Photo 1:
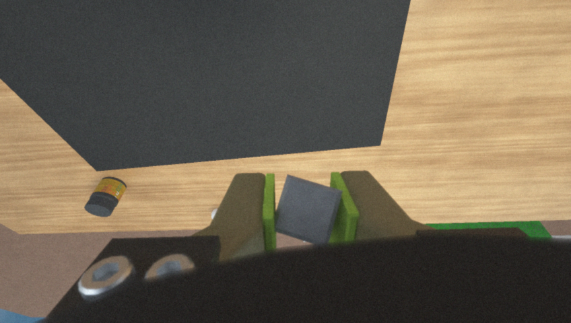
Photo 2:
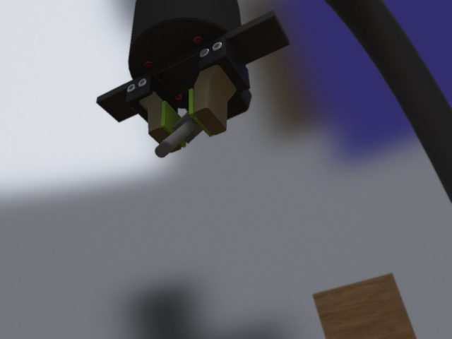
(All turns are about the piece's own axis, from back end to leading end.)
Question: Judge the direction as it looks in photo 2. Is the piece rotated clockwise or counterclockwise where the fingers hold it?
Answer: counterclockwise

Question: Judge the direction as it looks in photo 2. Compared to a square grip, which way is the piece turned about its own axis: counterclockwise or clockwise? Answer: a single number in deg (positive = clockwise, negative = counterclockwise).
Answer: -19

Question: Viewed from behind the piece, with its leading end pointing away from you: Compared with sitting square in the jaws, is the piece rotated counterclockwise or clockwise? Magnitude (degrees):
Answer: clockwise, 19 deg

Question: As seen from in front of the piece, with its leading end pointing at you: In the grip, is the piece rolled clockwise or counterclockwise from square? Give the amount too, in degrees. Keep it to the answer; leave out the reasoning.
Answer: counterclockwise, 19 deg

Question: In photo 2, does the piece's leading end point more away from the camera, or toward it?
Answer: toward
